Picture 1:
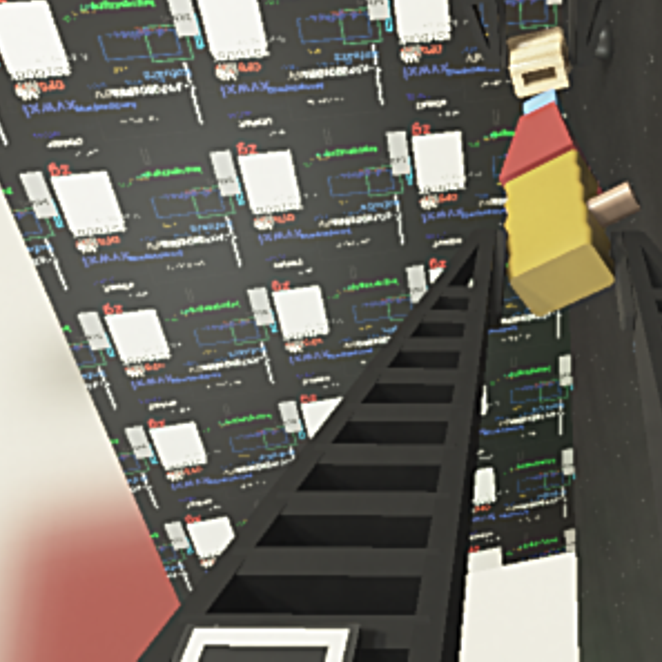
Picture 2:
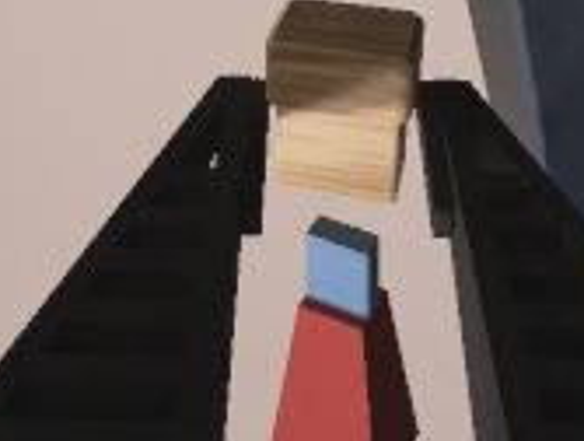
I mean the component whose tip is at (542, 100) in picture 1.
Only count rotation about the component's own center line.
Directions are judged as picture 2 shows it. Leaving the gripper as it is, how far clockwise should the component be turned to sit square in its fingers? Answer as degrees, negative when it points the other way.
-30
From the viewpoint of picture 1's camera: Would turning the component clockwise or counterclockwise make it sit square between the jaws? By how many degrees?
30° clockwise
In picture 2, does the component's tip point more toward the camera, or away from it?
Toward
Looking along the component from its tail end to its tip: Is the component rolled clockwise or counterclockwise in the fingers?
Counterclockwise
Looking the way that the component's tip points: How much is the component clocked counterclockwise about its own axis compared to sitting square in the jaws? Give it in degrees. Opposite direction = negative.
+30
